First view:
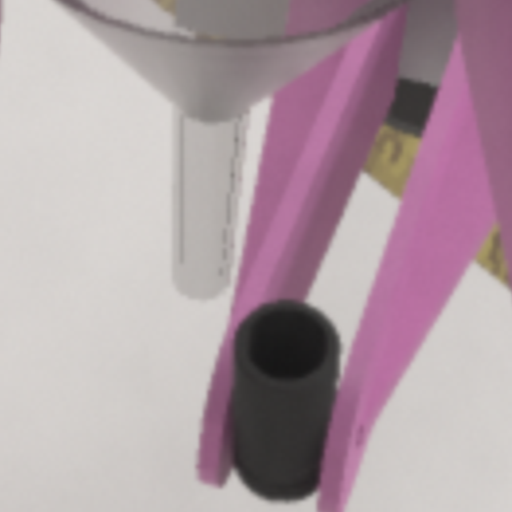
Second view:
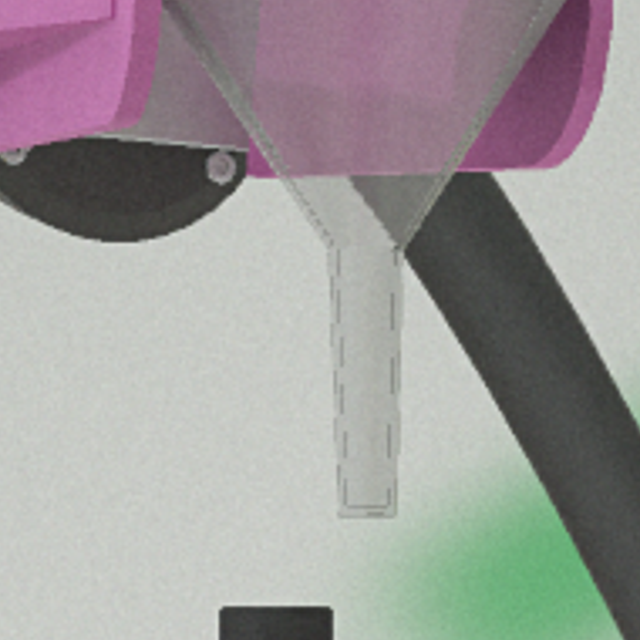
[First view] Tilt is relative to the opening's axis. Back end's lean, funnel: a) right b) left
a
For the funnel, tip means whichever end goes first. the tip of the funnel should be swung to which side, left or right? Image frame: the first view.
right
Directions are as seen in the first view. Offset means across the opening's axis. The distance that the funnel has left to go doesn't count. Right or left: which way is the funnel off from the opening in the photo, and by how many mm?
Left, 8.8 mm
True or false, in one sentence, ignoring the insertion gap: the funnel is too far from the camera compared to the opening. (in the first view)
True, it is too far from the camera.
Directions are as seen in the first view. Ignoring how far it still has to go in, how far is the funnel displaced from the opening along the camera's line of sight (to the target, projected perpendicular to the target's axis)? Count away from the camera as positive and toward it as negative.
+1.8 mm
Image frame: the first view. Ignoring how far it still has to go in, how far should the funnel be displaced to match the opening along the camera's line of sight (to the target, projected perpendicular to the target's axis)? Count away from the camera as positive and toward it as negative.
-1.8 mm
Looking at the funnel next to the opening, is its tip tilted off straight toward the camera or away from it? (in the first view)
Its tip is tilted off toward the camera.
